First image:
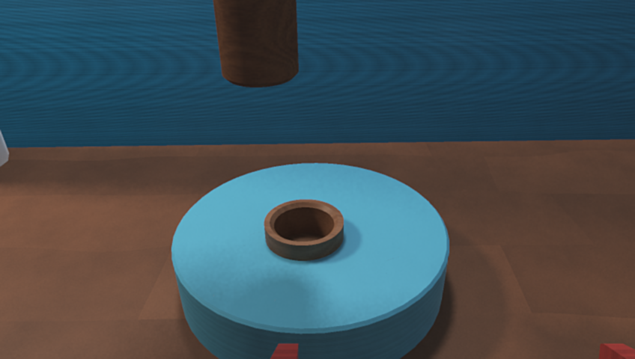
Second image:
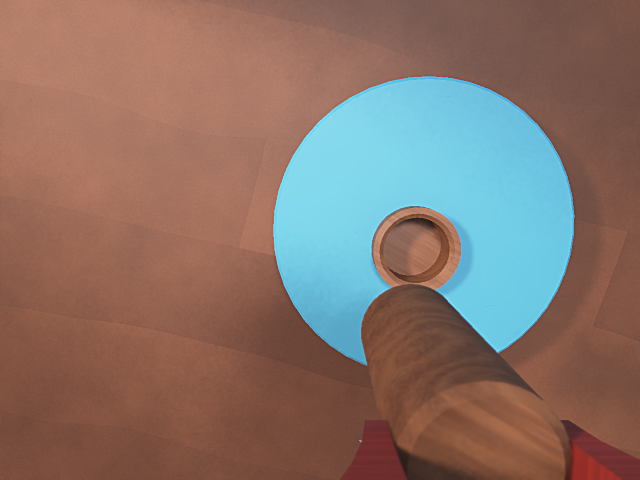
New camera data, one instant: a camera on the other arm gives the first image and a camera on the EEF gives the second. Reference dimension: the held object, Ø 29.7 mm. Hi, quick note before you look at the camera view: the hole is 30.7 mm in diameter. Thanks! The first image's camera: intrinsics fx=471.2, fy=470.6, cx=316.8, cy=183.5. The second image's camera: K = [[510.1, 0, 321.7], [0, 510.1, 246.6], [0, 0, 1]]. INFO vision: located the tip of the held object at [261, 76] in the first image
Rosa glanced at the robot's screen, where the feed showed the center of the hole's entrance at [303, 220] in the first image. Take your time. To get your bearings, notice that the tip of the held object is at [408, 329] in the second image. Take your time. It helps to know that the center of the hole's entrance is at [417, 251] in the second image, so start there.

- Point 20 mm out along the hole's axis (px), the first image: [302, 186]

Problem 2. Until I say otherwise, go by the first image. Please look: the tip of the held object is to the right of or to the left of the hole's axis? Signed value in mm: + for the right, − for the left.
-15.2
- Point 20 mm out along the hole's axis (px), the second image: [426, 258]
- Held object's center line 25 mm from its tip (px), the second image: [424, 359]
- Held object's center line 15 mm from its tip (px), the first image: [258, 37]
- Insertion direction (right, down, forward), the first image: [0.02, 0.86, 0.51]
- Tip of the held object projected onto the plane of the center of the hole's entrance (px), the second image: [379, 276]

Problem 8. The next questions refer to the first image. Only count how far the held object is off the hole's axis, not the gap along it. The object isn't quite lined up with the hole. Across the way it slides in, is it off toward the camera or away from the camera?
toward

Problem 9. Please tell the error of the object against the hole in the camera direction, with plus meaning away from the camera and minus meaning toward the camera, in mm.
-14.0 mm
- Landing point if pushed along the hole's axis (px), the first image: [273, 239]

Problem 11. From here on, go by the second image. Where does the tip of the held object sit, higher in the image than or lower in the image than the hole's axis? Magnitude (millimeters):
11.7 mm lower

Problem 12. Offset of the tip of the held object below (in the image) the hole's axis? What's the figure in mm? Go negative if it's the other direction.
+11.7
